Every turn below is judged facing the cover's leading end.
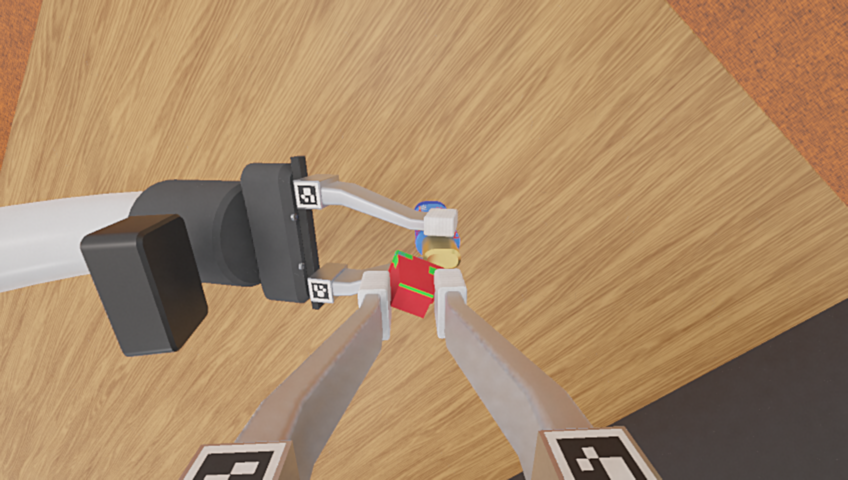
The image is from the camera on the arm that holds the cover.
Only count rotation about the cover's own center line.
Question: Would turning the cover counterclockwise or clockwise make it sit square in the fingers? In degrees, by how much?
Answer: clockwise, 22°
